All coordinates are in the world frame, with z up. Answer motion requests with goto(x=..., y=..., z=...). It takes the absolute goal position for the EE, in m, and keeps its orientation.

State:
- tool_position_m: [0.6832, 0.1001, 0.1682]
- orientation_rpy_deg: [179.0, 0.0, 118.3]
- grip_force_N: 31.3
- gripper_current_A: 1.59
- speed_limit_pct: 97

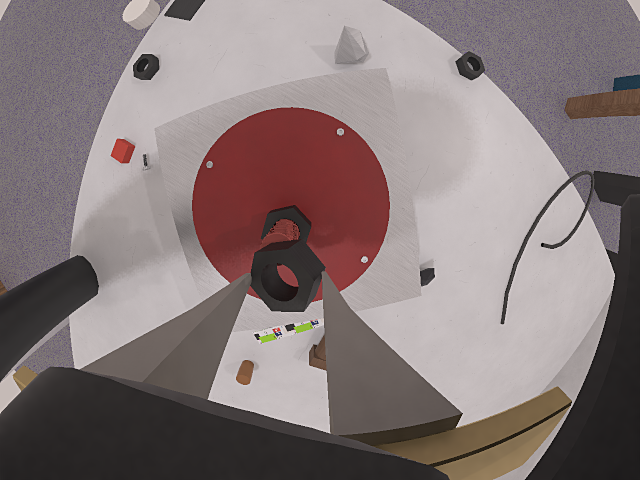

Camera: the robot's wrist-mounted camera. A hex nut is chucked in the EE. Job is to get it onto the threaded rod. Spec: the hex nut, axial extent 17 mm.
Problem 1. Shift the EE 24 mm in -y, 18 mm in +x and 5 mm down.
goto(x=0.7012, y=0.0761, z=0.1632)
